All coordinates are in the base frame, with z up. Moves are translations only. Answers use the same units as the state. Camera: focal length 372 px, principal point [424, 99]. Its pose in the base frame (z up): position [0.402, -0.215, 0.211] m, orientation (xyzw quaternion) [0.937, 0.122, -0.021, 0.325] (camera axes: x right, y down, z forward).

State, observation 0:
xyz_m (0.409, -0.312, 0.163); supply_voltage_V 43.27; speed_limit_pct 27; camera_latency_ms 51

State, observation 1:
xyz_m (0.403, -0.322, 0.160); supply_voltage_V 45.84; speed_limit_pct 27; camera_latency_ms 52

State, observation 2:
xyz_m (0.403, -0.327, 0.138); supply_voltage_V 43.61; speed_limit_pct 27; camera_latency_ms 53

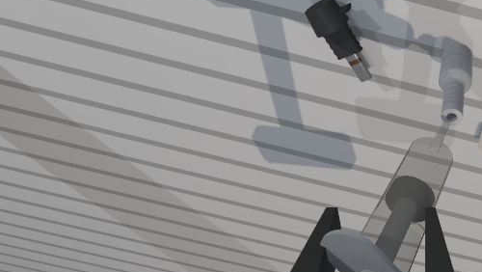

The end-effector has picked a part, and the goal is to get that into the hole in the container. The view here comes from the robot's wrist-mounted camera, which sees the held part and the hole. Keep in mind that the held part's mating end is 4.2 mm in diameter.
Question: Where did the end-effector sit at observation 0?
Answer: (0.409, -0.312, 0.163)
